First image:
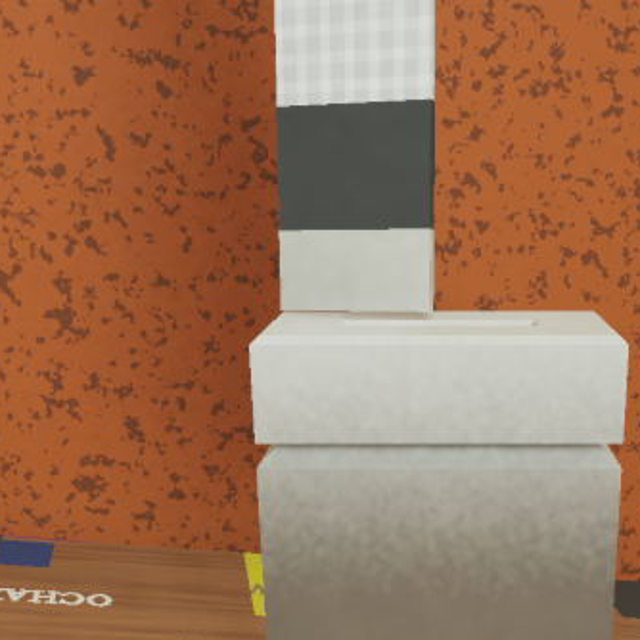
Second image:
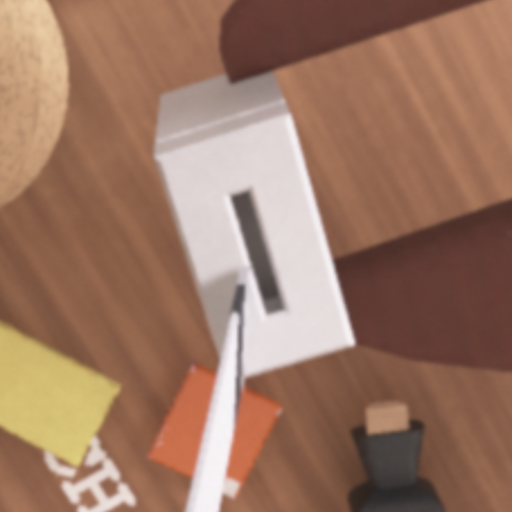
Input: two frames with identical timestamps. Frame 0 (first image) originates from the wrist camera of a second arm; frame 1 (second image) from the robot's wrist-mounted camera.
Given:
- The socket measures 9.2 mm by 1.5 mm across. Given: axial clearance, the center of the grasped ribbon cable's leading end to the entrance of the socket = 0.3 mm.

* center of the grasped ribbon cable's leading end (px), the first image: (355, 310)
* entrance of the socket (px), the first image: (439, 322)
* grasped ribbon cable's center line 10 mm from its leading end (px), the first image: (354, 103)
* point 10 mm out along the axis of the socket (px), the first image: (439, 105)
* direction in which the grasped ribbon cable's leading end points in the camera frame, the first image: [-0.01, 0.97, 0.25]
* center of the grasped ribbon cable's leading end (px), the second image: (243, 321)
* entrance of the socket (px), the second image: (257, 255)
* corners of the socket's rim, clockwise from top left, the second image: (228, 197), (249, 190), (285, 311), (265, 317)
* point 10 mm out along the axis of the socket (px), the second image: (265, 297)
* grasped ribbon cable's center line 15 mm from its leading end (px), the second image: (226, 402)
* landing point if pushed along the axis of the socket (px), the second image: (242, 320)
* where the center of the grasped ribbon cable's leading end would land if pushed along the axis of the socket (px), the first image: (356, 316)

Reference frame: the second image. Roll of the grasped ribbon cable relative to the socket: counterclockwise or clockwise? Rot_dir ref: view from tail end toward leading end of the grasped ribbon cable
clockwise

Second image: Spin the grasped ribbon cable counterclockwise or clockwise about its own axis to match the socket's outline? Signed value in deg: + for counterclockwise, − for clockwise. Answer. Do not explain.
19

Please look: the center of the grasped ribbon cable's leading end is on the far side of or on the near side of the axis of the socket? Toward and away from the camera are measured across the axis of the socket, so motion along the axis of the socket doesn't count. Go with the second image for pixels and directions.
far side
